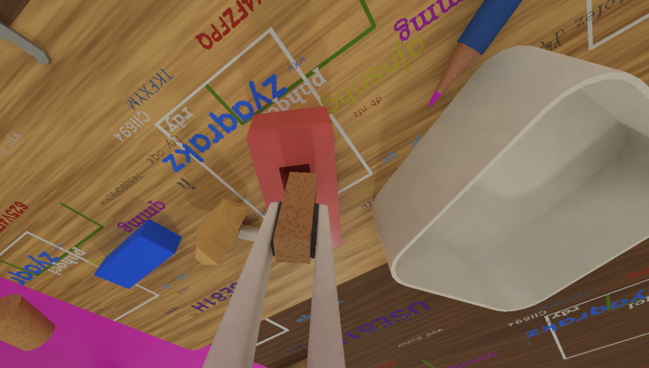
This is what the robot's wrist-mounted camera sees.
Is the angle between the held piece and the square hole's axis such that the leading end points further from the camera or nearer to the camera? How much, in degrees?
1° further

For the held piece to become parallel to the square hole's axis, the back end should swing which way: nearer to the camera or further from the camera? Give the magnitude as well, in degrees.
1° further

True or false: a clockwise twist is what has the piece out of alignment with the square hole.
True

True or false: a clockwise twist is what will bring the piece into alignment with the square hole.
False

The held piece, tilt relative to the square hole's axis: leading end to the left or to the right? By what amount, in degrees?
7° right

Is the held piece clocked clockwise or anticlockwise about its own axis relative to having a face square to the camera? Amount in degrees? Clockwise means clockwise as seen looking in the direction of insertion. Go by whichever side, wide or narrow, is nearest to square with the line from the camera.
8° anticlockwise

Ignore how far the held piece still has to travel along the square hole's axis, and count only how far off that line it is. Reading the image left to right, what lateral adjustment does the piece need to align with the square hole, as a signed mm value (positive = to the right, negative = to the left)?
-3.9 mm

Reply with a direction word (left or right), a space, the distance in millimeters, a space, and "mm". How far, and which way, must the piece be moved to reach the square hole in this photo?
left 3.9 mm

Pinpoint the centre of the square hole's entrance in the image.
[296, 178]

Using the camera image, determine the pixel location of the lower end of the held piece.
[303, 183]

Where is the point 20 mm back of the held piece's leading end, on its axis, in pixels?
[299, 207]

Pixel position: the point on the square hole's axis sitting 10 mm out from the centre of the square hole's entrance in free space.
[296, 188]

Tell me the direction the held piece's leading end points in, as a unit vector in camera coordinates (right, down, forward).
[0.04, -0.58, 0.81]

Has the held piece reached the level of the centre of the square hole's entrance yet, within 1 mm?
no

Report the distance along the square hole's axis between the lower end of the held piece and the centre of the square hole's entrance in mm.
4.4 mm

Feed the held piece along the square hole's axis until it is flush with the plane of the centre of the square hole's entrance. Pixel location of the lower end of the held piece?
[303, 178]

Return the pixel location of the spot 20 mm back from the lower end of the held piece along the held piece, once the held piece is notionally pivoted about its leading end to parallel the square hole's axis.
[304, 207]
